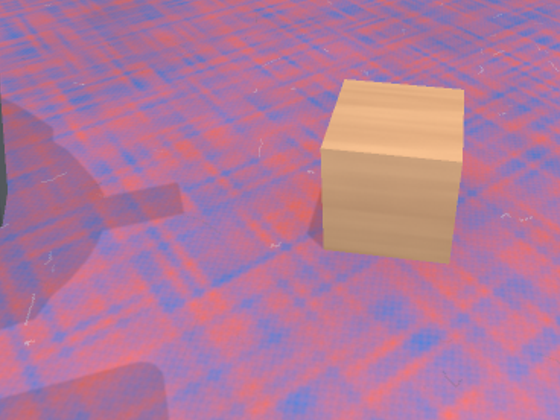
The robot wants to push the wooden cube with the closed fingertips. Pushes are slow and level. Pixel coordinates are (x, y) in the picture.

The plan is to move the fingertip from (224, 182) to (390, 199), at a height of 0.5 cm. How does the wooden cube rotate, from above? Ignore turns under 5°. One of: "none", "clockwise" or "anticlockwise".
none

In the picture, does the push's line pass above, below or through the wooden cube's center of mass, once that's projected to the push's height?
Through it

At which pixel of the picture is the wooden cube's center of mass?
(395, 168)

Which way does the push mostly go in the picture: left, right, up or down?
right
